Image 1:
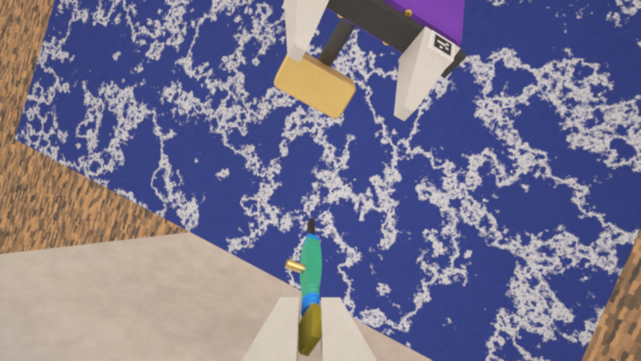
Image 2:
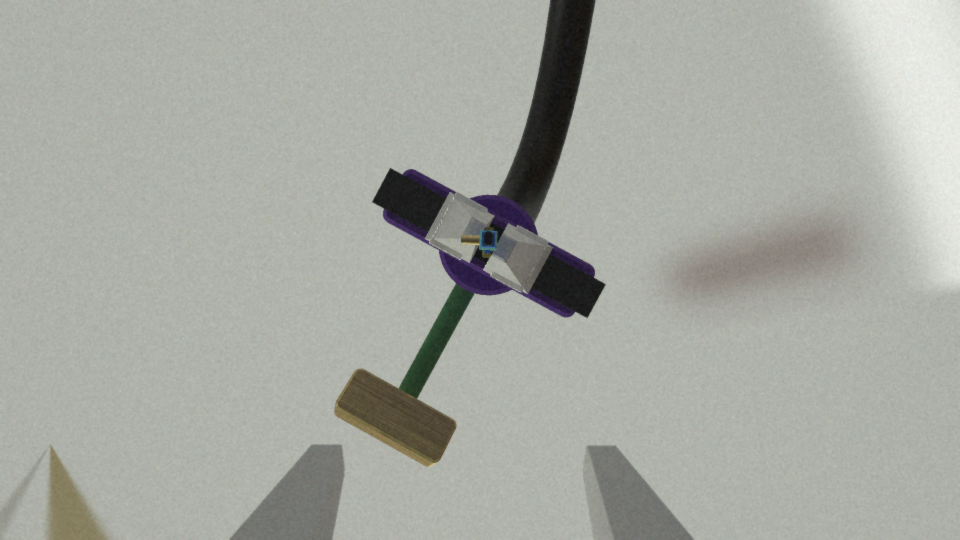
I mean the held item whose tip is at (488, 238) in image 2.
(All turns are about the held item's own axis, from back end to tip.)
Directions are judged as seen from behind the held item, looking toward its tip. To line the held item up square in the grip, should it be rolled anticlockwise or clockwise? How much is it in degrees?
Anticlockwise, 25°
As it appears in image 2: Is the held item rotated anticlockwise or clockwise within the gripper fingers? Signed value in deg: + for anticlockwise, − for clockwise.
+25
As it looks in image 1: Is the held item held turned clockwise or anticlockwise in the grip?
Clockwise
